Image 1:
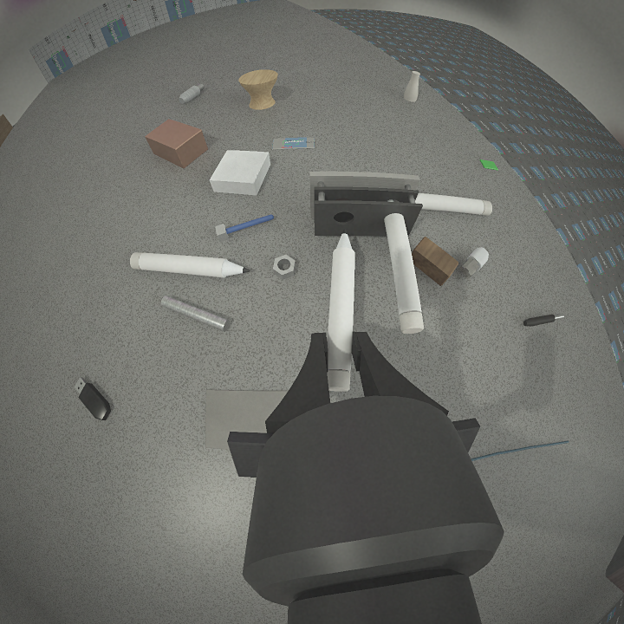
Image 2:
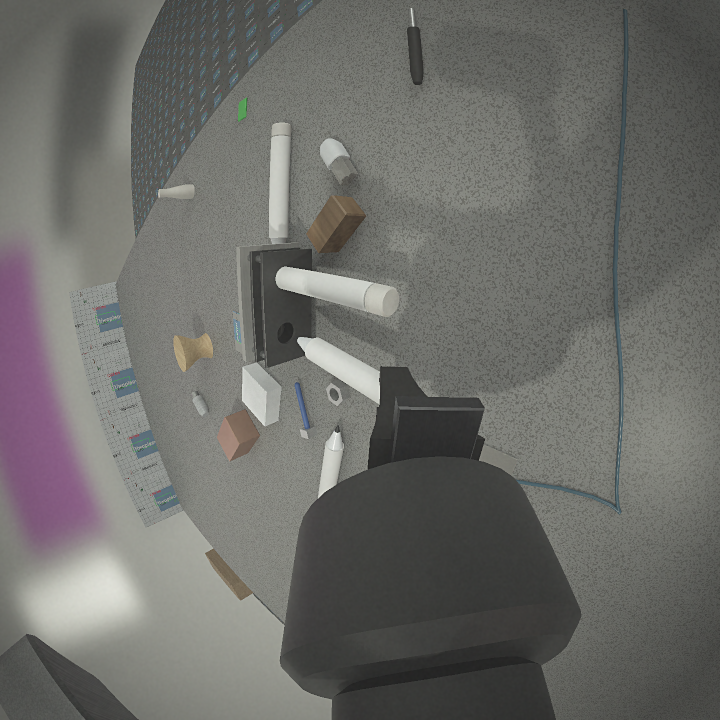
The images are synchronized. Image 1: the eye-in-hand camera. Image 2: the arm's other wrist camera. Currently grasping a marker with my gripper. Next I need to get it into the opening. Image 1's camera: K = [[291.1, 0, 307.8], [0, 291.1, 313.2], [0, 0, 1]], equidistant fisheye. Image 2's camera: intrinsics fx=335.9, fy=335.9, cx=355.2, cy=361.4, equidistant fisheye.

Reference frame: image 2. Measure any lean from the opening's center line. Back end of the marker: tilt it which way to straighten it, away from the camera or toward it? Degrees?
Toward the camera, 2°
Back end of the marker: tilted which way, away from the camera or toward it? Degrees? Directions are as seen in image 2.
Away from the camera, 2°
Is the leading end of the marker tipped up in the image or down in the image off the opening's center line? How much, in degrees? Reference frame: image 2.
Up, 6°
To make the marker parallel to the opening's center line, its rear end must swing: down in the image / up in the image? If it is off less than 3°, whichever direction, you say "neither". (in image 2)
Up
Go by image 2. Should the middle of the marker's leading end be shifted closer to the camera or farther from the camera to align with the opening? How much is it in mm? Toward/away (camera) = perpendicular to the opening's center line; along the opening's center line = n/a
Farther, 0.1 mm
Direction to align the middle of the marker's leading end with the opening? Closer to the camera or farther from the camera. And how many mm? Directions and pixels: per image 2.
Farther, 0.1 mm
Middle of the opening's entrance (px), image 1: (343, 218)
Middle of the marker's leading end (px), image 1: (344, 229)
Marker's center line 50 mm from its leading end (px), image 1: (342, 290)
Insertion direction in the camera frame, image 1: [-0.02, -0.94, 0.34]
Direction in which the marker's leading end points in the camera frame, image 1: [0.09, -0.93, 0.35]
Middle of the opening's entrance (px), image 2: (286, 333)
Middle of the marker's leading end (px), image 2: (295, 337)
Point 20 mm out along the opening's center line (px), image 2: (303, 340)
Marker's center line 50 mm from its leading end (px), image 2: (345, 367)
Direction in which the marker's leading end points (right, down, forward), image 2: [-0.71, -0.40, 0.58]
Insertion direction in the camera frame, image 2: [-0.73, -0.30, 0.62]
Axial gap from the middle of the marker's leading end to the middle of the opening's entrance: 10.8 mm
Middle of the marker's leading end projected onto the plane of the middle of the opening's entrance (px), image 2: (286, 333)
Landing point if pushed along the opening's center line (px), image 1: (343, 218)
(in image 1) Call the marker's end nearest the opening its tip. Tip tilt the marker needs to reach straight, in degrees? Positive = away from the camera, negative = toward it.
-2°
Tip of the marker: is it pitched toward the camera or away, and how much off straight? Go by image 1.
Away, 2°
